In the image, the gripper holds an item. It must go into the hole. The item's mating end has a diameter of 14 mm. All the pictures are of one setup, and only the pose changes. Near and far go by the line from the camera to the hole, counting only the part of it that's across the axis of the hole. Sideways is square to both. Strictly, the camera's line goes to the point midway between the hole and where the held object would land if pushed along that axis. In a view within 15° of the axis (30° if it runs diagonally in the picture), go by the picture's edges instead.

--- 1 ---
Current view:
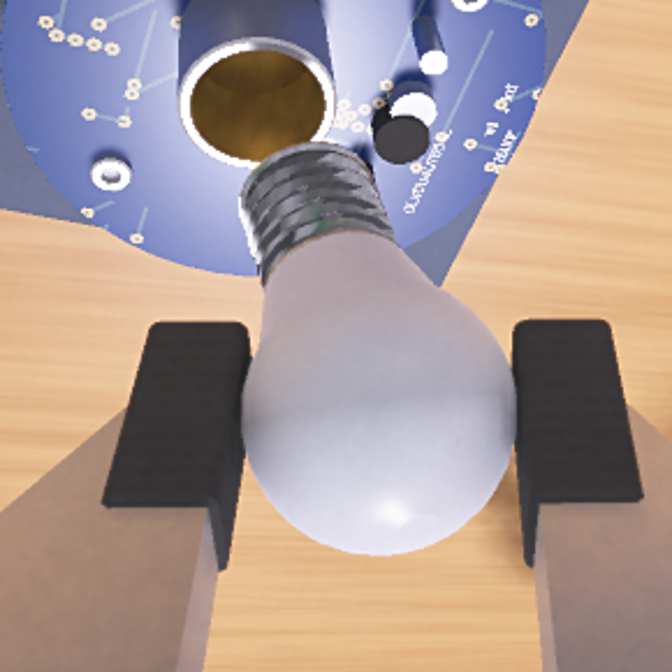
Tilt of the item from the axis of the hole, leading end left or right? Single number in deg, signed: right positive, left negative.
-9
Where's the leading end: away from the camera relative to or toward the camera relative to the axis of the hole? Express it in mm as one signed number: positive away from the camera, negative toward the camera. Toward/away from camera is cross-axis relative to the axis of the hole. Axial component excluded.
0
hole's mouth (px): [258, 107]
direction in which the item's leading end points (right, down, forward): [-0.31, -0.66, 0.69]

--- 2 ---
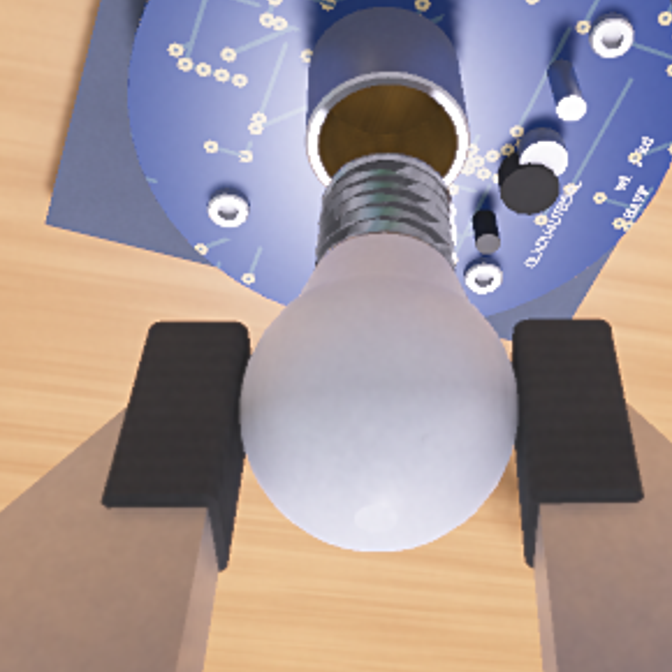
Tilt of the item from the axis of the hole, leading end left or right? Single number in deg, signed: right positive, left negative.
3
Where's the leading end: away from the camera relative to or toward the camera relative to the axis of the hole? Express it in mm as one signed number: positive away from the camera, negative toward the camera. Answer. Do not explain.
3
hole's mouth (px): [388, 145]
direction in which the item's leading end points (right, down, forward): [-0.02, -0.60, 0.80]

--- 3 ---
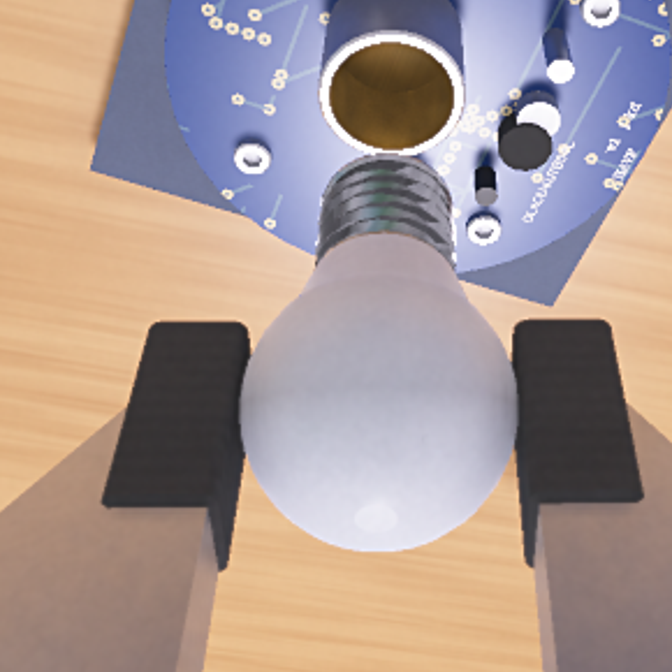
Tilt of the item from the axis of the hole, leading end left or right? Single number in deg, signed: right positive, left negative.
0
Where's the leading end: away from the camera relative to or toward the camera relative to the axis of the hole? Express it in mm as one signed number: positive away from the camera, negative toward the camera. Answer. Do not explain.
0
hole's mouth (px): [392, 97]
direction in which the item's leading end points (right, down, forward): [-0.02, -0.60, 0.80]

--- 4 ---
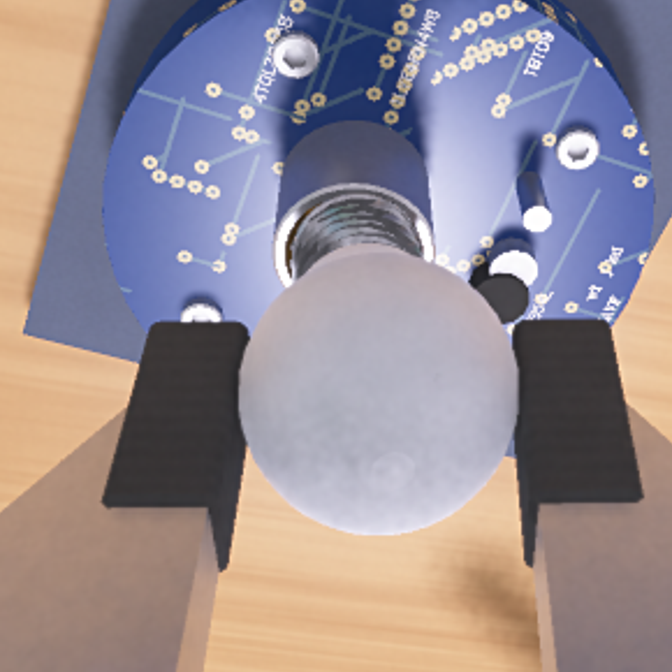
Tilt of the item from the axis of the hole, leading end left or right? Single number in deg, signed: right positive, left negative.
-4
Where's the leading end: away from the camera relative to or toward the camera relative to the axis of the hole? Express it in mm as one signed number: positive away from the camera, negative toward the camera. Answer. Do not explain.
-2
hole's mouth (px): [354, 256]
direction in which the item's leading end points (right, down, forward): [-0.15, -0.37, 0.92]

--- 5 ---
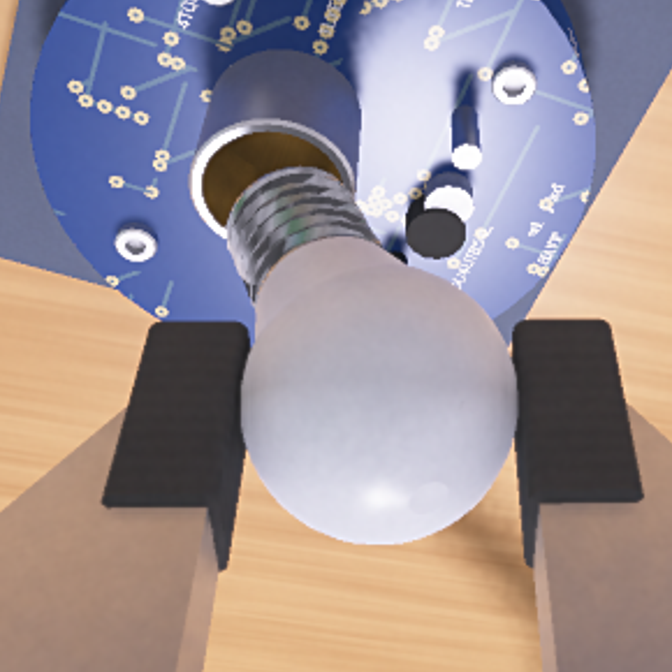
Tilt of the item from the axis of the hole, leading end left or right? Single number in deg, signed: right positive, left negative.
-19
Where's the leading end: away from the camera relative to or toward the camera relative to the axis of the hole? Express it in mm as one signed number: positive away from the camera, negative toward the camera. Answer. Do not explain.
0
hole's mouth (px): [272, 191]
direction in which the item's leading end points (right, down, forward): [-0.37, -0.52, 0.77]

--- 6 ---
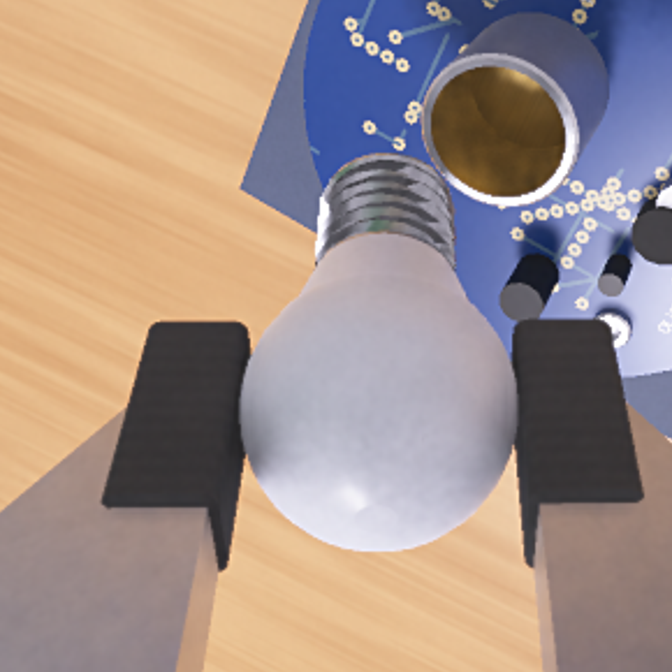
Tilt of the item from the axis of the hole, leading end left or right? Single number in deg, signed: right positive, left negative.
-22
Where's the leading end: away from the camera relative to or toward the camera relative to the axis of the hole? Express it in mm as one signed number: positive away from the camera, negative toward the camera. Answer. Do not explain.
10
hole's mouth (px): [497, 133]
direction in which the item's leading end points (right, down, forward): [-0.02, -0.60, 0.80]

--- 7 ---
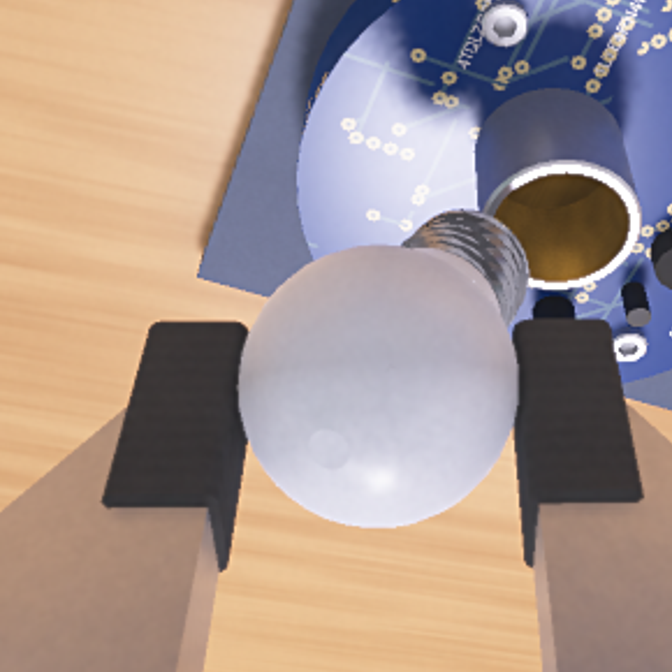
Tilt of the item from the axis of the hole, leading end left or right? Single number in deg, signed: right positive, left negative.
15
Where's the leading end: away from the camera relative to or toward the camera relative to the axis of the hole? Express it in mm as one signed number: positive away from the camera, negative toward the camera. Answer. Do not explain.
1
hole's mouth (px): [561, 229]
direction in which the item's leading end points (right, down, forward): [0.27, -0.29, 0.92]

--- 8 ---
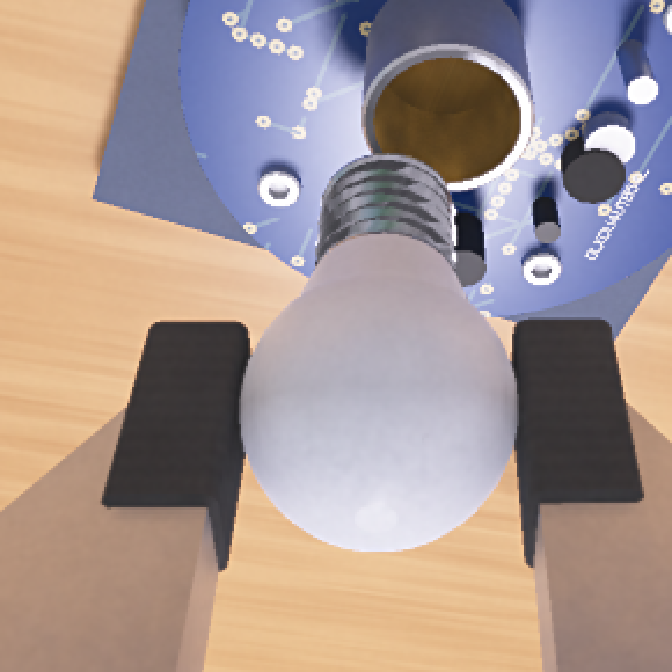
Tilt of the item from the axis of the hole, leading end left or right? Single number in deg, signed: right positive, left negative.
0
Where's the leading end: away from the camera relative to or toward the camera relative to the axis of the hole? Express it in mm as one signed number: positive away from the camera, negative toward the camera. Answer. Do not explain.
9
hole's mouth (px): [448, 123]
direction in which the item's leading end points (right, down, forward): [-0.02, -0.60, 0.80]
